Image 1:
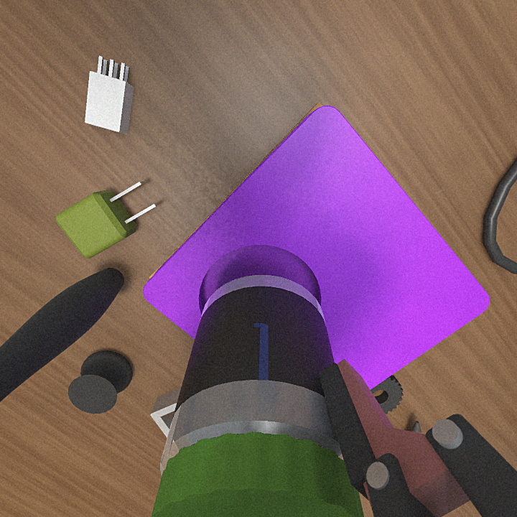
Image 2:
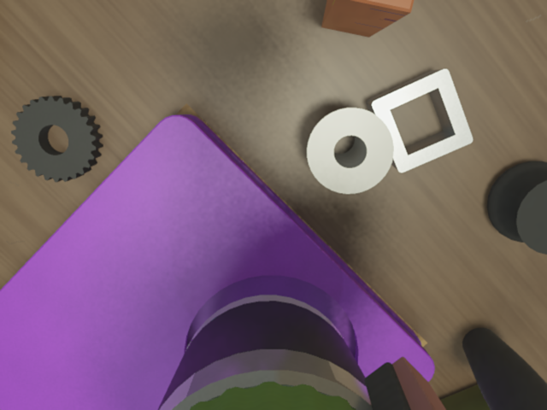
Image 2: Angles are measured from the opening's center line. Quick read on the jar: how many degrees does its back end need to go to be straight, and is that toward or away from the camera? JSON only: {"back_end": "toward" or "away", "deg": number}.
{"back_end": "away", "deg": 10.7}
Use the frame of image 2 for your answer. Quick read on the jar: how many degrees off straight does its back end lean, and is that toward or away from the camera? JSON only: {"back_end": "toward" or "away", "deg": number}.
{"back_end": "toward", "deg": 10.7}
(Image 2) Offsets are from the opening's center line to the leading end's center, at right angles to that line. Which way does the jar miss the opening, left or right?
left
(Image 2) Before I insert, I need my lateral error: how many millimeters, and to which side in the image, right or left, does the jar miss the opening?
1.4 mm, left
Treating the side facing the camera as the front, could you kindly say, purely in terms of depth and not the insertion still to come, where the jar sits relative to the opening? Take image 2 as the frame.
In front of it
